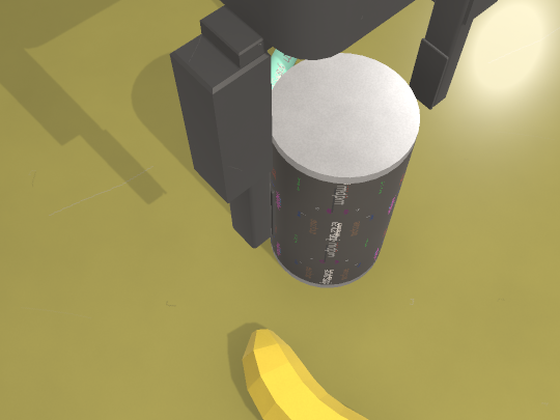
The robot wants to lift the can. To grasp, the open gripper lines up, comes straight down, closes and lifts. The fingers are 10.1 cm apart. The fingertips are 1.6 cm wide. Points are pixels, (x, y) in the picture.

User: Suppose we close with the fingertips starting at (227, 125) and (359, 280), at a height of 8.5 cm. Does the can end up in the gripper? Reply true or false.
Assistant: false
